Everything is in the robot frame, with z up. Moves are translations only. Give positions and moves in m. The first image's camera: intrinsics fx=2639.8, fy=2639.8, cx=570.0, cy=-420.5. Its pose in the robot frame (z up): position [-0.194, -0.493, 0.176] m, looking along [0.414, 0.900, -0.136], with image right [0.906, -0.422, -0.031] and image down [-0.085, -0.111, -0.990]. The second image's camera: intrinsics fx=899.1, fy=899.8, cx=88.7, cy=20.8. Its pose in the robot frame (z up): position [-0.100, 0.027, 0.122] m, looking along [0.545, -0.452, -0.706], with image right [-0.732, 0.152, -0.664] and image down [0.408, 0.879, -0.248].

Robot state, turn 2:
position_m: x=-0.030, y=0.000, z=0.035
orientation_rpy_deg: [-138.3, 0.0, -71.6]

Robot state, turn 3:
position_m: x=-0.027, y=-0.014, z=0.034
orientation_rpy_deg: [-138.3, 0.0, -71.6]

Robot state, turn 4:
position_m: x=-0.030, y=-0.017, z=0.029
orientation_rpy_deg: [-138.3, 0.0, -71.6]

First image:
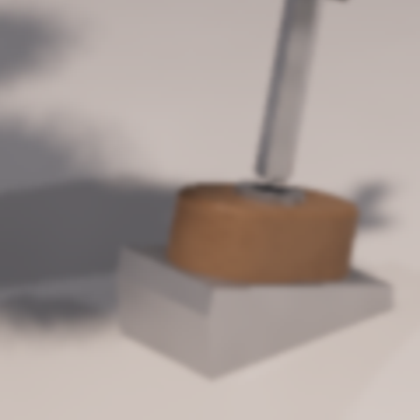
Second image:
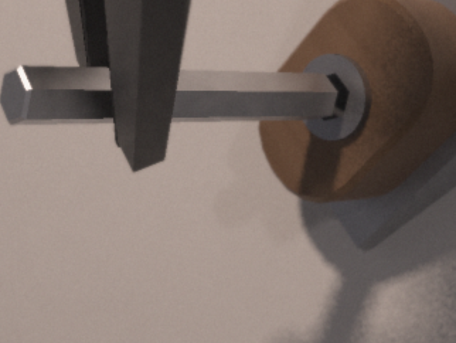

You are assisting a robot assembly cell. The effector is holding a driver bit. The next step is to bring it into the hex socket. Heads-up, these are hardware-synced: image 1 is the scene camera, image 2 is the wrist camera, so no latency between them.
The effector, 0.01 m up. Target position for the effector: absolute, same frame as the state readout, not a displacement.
x=-0.030, y=-0.017, z=0.039
